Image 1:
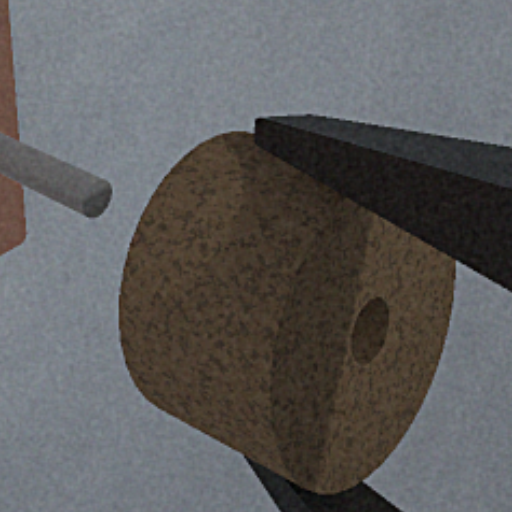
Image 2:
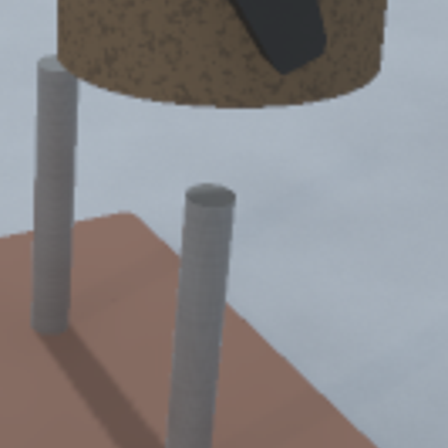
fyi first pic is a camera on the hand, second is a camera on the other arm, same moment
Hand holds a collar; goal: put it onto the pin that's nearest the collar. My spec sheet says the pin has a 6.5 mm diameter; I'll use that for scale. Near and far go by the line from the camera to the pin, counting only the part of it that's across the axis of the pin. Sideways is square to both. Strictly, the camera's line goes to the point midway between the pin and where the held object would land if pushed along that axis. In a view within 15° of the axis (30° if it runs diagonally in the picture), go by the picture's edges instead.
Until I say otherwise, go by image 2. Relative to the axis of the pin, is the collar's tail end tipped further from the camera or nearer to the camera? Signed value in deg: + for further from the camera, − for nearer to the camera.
6
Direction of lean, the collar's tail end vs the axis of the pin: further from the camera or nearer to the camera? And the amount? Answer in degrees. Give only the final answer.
6° further
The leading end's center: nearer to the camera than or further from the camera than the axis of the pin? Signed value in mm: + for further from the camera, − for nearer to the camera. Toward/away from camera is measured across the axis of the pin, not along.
-2
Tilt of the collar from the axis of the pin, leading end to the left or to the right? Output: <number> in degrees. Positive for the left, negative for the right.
-2
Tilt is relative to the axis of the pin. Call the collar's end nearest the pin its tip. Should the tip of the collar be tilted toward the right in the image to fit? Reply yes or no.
no
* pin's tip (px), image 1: [97, 198]
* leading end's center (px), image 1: [214, 272]
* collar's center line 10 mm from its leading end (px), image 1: [294, 302]
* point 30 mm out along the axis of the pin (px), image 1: [303, 296]
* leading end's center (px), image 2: [216, 58]
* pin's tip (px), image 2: [210, 195]
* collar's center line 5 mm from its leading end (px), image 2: [218, 17]
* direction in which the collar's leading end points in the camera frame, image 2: [0.00, 0.93, 0.37]
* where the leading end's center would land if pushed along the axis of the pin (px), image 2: [203, 202]
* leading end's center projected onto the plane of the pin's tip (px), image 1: [89, 211]
